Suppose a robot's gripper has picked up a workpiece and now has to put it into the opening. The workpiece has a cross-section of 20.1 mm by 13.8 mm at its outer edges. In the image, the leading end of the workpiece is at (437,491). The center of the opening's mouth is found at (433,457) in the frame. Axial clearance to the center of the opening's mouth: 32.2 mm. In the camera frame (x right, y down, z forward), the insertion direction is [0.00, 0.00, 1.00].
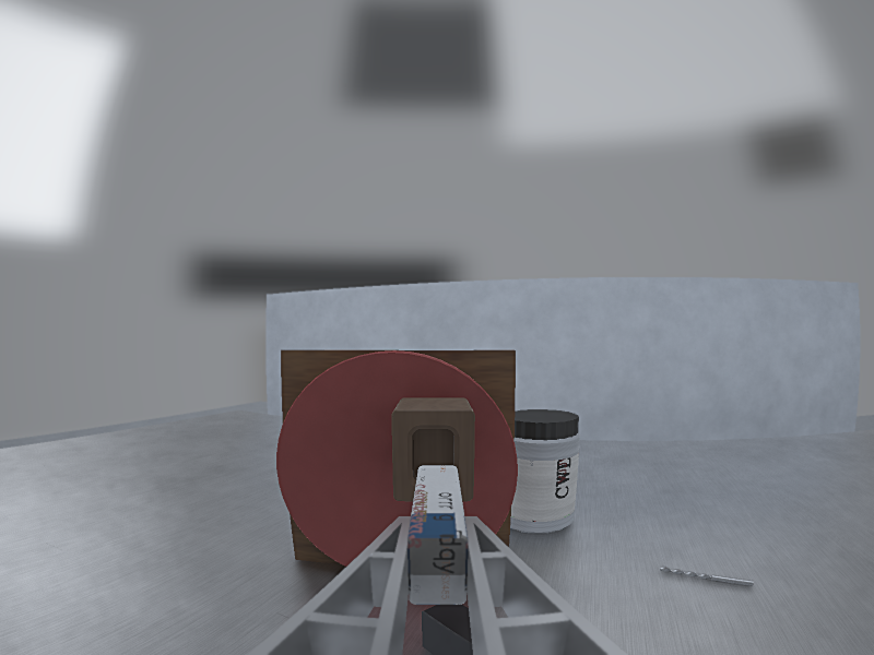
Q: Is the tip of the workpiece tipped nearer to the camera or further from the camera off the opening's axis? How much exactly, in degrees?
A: nearer, 0.1°
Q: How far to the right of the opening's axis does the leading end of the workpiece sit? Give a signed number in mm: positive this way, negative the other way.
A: 1.9
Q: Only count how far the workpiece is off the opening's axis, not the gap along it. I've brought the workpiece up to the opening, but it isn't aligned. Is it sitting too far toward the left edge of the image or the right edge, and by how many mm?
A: The right edge, 1.9 mm
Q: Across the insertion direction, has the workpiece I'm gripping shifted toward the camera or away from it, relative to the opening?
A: It has shifted away from the camera.
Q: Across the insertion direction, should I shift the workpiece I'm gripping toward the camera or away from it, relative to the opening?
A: I should shift it toward the camera.
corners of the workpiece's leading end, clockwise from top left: (419,466), (455,466), (455,515), (420,515)
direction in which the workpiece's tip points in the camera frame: [0.00, 0.00, 1.00]
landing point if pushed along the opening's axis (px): (437,465)
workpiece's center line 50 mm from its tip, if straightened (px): (438,562)
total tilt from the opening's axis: 0.2°
